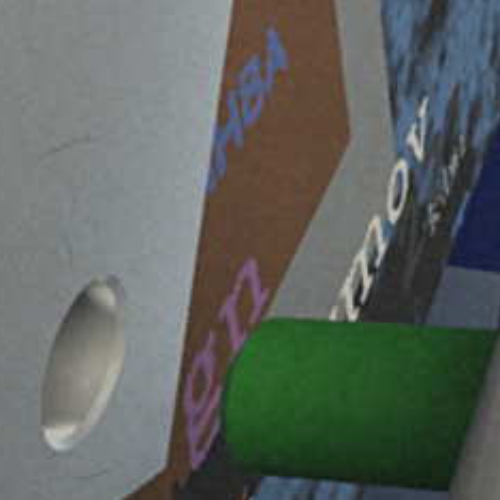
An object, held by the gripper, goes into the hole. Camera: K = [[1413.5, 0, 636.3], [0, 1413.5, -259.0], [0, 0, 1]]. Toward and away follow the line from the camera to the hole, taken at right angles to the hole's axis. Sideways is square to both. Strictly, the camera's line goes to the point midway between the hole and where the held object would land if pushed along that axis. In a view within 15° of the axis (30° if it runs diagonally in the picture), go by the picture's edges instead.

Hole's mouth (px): (87, 360)
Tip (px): (245, 392)
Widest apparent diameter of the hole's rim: 164 px
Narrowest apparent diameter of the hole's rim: 64 px
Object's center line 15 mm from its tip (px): (411, 404)
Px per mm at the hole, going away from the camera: 5.2
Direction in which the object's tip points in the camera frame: [-0.96, 0.06, 0.27]
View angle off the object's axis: 60°
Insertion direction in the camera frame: [-0.99, -0.08, 0.14]
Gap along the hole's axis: 14.5 mm
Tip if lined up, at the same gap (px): (248, 384)
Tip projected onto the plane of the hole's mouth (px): (82, 367)
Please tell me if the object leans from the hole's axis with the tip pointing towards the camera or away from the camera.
Away
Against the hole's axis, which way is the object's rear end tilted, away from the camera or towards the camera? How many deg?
Towards, 11°
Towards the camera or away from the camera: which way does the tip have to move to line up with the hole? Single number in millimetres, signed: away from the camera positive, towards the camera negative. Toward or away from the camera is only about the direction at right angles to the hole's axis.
+0.4
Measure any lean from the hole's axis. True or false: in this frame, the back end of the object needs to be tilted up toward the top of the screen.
False
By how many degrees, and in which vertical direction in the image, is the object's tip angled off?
4° down
